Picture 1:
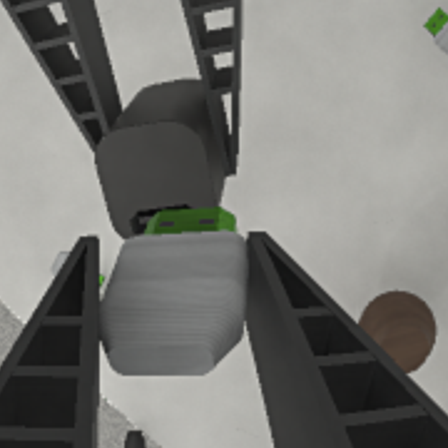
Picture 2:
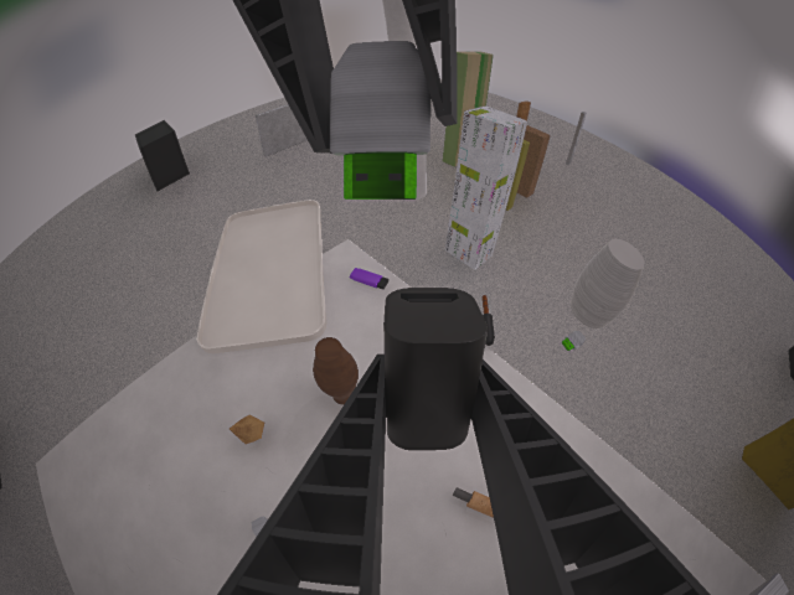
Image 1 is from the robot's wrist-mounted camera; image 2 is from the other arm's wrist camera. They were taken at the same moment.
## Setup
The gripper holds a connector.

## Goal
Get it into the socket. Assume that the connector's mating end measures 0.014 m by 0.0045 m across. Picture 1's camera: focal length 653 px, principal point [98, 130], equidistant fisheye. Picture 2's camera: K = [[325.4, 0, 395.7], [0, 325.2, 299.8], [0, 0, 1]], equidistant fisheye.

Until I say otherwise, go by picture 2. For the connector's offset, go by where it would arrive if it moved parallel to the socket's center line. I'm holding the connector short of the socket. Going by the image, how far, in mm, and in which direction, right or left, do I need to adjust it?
11.2 mm, right

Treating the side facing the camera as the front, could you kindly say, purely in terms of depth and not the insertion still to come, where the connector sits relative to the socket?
In front of it

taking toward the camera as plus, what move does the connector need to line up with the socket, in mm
-11.5 mm

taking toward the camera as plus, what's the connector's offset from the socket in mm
+11.5 mm

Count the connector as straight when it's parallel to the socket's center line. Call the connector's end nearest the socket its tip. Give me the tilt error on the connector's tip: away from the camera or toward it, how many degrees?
Toward the camera, 6°
